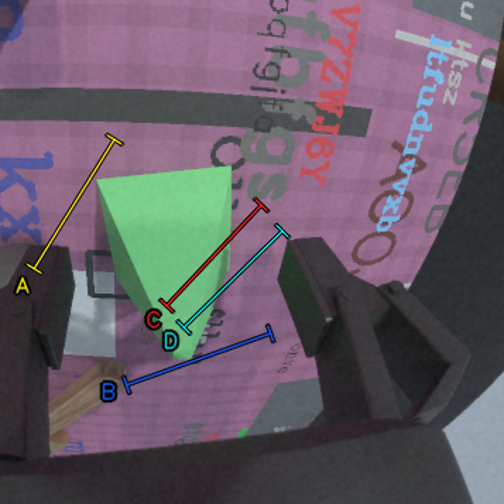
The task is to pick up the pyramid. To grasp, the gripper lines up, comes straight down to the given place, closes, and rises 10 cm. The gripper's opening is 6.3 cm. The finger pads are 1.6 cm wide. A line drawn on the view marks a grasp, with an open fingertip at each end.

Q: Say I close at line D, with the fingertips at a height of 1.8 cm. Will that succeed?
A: No.
